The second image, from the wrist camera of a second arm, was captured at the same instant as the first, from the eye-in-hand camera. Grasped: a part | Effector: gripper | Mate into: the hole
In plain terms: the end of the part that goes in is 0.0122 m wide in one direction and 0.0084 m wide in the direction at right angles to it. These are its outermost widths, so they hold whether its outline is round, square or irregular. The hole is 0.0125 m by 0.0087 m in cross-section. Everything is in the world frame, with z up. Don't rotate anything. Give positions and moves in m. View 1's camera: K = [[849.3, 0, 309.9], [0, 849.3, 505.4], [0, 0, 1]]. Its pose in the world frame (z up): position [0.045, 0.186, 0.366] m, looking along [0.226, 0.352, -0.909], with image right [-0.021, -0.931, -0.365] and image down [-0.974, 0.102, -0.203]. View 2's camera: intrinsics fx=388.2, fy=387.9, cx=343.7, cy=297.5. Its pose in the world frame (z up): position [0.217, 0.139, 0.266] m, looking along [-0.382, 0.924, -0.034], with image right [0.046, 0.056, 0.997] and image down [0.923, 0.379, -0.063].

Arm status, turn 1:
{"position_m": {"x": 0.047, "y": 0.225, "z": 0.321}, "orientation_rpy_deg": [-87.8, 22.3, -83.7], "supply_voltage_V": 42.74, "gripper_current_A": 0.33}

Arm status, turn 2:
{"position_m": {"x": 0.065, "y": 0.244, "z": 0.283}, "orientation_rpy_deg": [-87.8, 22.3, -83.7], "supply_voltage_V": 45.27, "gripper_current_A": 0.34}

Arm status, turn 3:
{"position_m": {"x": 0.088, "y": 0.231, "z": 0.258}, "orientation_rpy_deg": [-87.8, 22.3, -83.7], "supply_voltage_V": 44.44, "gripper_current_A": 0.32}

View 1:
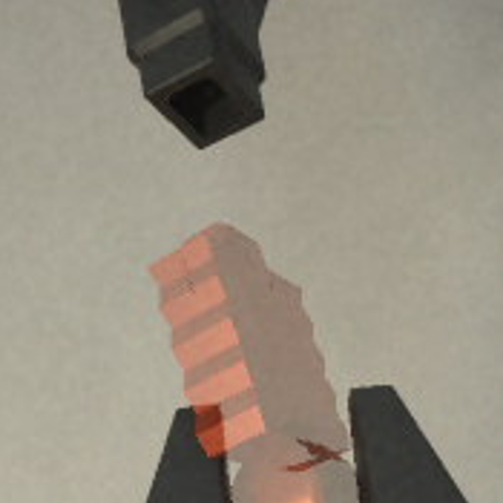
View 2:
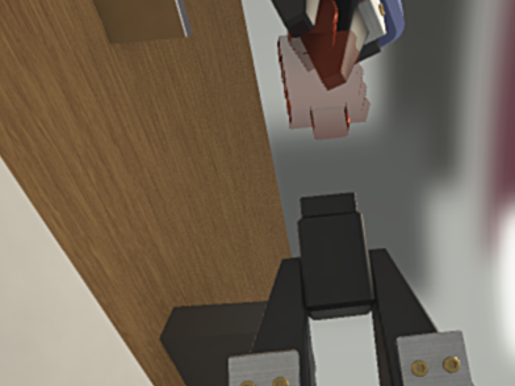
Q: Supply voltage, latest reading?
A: 44.44 V
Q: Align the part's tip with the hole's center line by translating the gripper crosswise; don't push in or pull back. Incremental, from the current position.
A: {"x": 0.000, "y": 0.000, "z": -0.004}
